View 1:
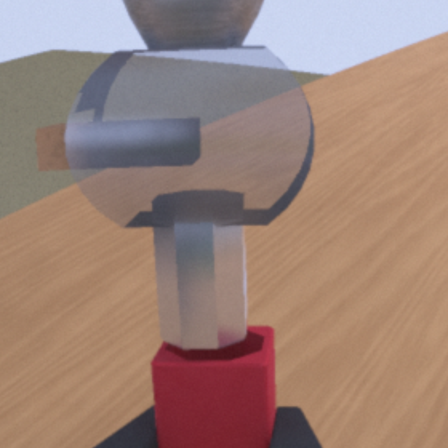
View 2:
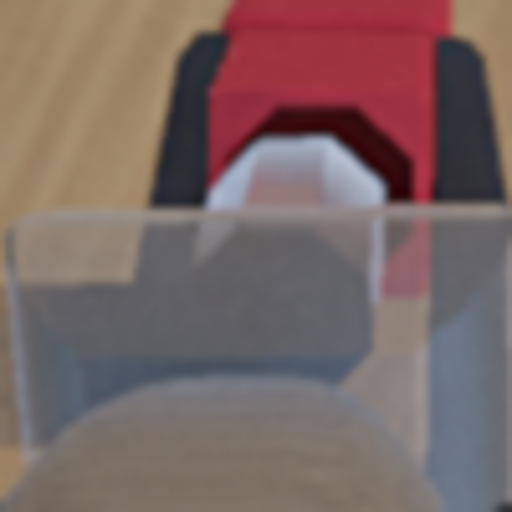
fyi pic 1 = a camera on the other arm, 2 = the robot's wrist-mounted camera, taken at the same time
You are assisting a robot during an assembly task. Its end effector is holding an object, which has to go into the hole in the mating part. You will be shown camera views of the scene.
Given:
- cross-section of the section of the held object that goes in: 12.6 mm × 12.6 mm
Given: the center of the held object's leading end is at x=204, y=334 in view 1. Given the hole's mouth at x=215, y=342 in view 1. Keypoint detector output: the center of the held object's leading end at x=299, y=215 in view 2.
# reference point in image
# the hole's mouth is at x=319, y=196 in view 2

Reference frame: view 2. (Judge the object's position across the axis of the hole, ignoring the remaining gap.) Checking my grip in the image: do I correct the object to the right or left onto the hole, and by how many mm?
Right, 1.2 mm
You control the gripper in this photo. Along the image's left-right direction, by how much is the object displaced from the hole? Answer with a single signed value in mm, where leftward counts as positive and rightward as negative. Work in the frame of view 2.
+1.2 mm
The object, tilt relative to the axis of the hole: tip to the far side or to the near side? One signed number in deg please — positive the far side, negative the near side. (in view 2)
-1
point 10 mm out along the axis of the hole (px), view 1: x=212, y=279
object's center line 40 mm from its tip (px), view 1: x=194, y=60
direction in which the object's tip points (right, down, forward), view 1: [0.00, 0.96, 0.28]
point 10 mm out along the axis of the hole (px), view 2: x=310, y=237
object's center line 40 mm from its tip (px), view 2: x=253, y=437
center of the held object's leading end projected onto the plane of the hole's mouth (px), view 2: x=301, y=208
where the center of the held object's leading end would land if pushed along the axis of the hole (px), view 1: x=205, y=345
